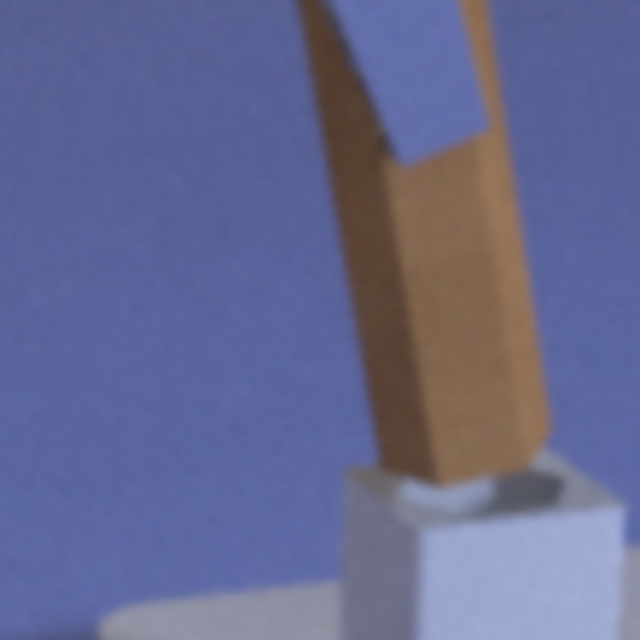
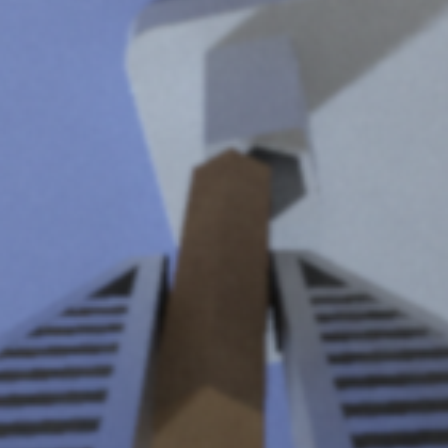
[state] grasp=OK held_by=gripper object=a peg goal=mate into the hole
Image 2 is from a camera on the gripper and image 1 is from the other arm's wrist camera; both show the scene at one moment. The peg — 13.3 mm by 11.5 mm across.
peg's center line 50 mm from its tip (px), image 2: (212,383)

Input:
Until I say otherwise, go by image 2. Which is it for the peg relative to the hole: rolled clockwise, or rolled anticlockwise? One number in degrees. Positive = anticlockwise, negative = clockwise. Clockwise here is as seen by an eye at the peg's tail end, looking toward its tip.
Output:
-11

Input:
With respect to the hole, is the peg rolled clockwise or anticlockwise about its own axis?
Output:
clockwise
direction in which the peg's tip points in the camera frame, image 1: [0.19, 0.88, 0.43]
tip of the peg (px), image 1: (466,450)
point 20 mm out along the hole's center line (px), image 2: (270,270)
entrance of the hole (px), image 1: (482,486)
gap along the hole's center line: 4.6 mm

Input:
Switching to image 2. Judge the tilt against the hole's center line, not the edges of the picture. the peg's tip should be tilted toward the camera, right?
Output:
yes

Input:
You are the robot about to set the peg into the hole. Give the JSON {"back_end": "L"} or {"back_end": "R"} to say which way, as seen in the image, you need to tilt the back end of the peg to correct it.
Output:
{"back_end": "R"}

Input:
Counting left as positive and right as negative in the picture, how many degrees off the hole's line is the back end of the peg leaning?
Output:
3°
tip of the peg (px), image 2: (231,189)
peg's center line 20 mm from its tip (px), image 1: (425,201)
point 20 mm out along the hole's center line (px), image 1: (492,233)

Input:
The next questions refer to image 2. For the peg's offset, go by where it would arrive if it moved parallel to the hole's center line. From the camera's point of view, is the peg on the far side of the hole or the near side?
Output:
The near side
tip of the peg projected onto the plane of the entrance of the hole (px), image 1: (463,508)

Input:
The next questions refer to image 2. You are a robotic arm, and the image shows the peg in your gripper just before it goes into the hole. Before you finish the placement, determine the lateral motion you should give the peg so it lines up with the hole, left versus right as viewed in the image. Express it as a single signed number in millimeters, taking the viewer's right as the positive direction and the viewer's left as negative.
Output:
+4.8 mm

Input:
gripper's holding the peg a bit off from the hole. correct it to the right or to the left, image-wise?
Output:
to the right
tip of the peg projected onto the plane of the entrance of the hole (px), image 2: (231,171)
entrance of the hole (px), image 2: (263,183)

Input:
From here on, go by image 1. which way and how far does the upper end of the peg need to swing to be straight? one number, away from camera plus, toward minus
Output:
+6°

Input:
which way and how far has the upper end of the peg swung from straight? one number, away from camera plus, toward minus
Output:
-6°
